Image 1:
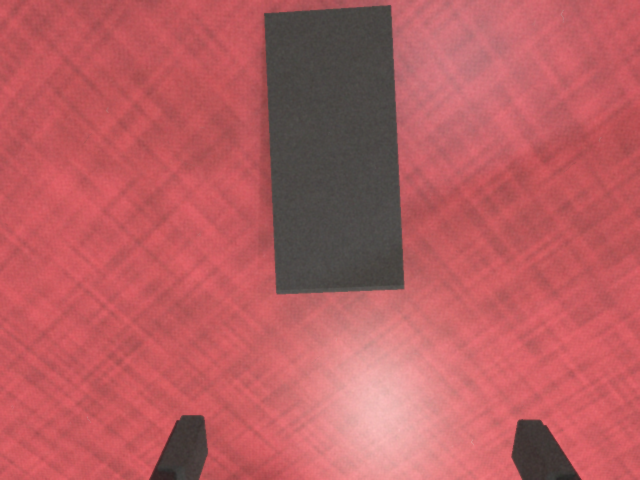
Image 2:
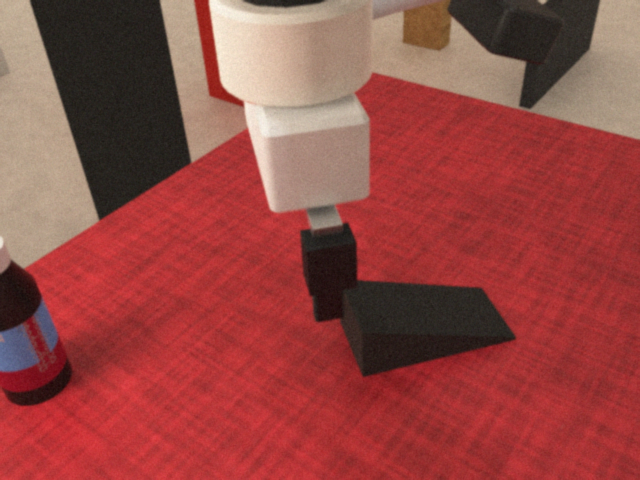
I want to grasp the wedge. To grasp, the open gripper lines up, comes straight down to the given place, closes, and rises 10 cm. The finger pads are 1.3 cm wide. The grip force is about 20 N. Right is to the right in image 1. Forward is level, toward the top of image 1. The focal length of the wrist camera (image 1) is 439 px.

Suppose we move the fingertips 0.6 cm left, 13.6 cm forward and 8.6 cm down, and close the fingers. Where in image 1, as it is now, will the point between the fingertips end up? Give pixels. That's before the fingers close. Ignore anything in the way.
[339, 13]

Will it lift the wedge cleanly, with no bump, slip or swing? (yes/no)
no
